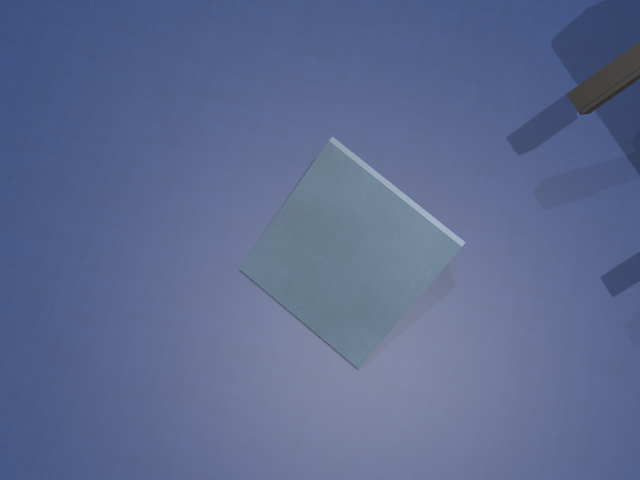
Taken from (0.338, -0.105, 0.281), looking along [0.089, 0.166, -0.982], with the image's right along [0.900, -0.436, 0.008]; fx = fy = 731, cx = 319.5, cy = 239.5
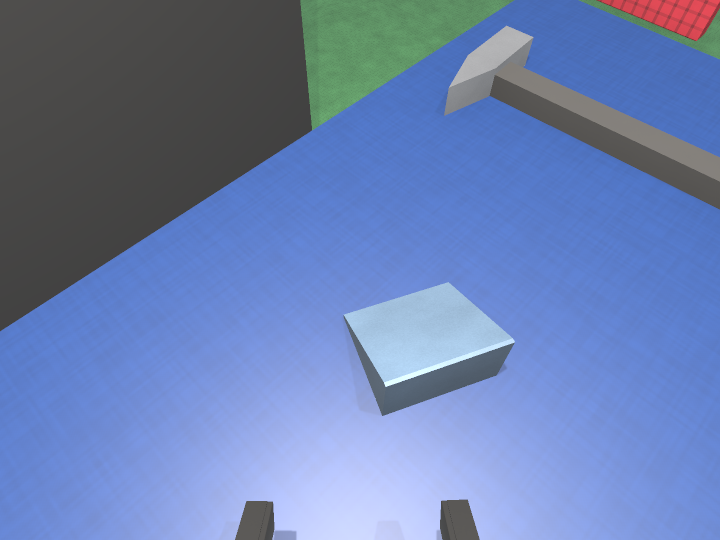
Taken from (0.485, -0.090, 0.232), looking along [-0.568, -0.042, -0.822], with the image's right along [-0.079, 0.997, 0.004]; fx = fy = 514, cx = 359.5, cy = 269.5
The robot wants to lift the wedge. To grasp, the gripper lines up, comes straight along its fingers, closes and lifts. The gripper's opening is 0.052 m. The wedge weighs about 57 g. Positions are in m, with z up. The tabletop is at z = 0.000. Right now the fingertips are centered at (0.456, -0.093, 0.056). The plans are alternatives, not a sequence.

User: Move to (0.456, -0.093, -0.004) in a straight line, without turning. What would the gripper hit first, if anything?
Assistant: The table

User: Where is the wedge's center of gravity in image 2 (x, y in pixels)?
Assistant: (426, 347)

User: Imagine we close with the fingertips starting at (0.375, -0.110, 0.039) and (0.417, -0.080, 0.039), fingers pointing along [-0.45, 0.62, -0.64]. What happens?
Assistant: The fingers miss it, and close on air.
